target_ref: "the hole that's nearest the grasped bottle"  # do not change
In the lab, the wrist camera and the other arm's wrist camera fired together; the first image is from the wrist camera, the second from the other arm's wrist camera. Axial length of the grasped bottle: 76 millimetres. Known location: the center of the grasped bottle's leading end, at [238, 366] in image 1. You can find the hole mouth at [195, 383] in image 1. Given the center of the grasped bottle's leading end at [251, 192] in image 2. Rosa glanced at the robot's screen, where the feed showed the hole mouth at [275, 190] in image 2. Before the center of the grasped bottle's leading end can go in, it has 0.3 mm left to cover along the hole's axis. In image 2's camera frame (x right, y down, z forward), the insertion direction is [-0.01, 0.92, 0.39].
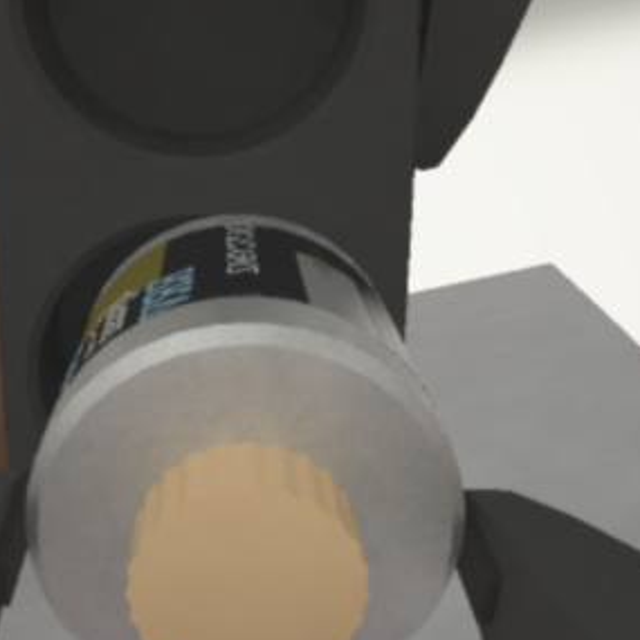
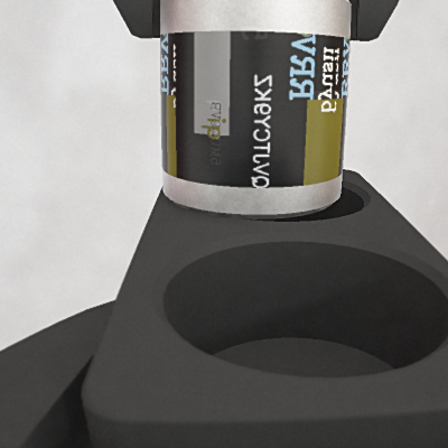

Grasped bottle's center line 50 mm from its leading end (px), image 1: [244, 492]
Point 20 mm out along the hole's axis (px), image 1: [193, 427]
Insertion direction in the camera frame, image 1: [0.06, -0.38, 0.92]
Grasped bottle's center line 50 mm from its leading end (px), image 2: [255, 38]
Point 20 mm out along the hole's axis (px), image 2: [277, 132]
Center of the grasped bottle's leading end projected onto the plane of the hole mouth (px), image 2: [251, 193]
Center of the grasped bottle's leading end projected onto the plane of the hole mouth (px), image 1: [238, 365]
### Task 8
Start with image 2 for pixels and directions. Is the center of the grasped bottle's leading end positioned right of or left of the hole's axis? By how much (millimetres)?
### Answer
Left, 7.8 mm
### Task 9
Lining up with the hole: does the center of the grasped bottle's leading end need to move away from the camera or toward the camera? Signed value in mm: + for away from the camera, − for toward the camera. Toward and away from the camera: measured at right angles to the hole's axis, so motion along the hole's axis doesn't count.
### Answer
4.2
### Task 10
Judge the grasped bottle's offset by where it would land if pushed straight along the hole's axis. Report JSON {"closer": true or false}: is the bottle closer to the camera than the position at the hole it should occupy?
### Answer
{"closer": true}
